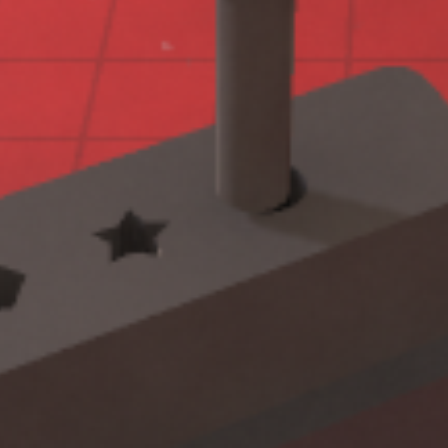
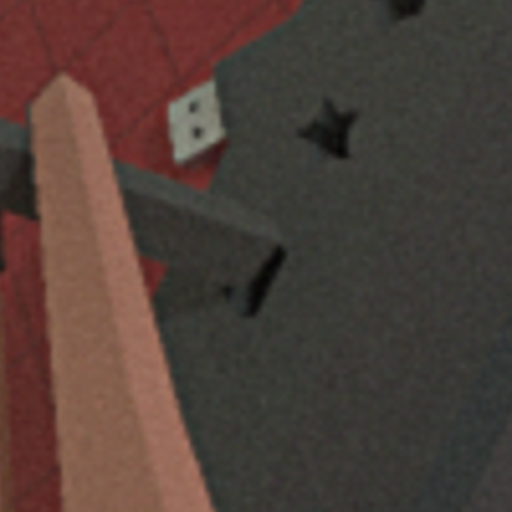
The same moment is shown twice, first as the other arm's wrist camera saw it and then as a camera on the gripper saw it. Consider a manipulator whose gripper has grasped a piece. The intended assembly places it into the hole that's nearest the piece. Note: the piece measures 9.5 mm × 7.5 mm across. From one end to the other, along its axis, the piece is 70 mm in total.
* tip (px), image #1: [253, 188]
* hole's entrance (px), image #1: [268, 187]
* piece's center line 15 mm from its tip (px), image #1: [254, 95]
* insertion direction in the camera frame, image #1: [0.00, 0.74, 0.68]
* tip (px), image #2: [250, 250]
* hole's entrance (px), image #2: [255, 277]
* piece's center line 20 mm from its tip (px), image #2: [130, 208]
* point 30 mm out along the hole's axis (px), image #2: [81, 196]
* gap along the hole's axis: 1.7 mm
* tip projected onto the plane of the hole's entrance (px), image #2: [260, 254]
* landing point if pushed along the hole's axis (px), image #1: [253, 198]
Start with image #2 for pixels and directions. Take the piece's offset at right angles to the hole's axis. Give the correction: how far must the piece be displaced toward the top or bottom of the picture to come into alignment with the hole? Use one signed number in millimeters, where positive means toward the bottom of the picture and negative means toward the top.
+2.7 mm
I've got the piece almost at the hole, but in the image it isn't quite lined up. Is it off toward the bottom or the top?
top
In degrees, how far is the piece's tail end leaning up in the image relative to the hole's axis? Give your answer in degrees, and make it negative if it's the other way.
-4.6
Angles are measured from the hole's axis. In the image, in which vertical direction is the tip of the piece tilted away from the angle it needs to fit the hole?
Up
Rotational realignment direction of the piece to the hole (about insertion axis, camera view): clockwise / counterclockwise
counterclockwise
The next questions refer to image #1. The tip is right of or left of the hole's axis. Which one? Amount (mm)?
left, 2.0 mm
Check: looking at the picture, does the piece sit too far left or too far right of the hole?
Too far left
